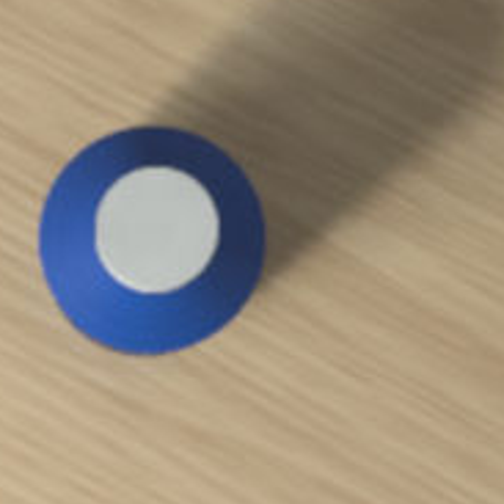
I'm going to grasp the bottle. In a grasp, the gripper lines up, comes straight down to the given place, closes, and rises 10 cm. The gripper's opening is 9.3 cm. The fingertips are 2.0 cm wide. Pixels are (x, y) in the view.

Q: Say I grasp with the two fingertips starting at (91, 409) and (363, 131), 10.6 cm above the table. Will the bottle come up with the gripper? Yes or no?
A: No
